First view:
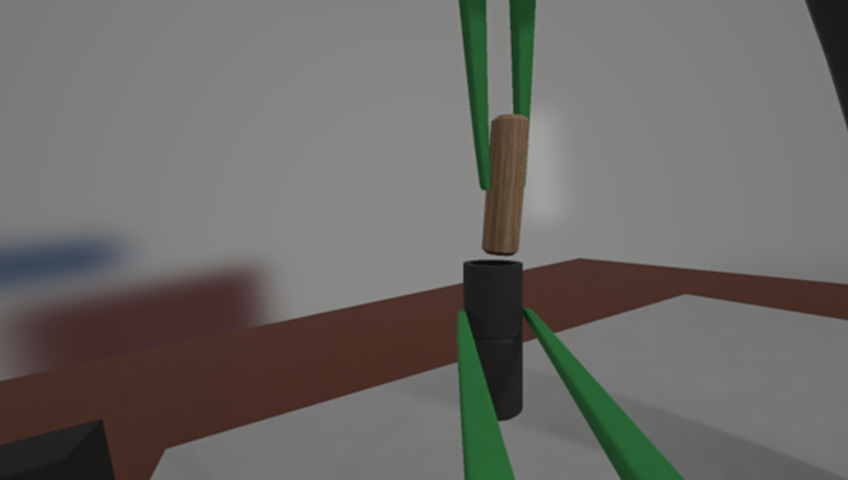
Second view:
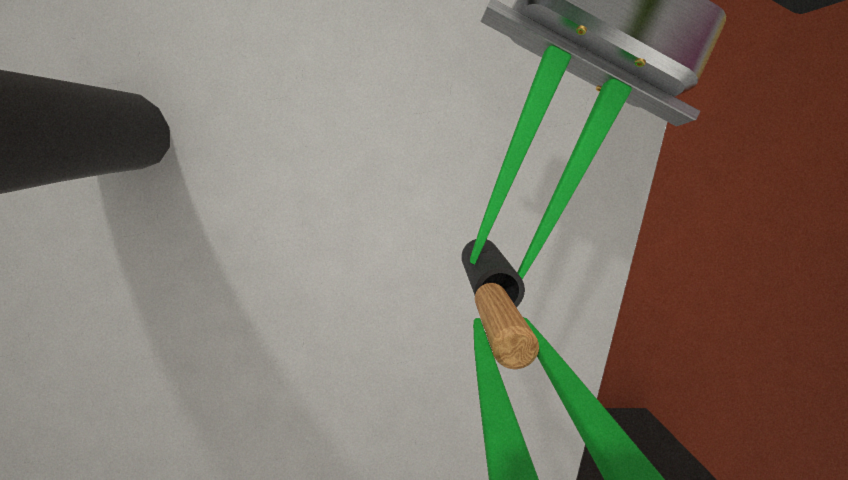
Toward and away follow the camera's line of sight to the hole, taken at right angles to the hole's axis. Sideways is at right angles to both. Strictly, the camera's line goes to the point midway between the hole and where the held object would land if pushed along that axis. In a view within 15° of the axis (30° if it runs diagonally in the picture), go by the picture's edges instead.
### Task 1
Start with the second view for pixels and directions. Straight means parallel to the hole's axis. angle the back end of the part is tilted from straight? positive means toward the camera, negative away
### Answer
+5°
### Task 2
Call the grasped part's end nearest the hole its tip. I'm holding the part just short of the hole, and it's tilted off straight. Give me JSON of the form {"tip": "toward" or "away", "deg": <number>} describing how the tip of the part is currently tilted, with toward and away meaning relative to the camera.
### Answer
{"tip": "away", "deg": 5}
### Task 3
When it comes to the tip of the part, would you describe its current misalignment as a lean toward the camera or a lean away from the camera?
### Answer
Away
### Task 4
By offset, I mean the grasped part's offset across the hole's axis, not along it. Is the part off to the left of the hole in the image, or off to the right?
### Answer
It's off to the left.
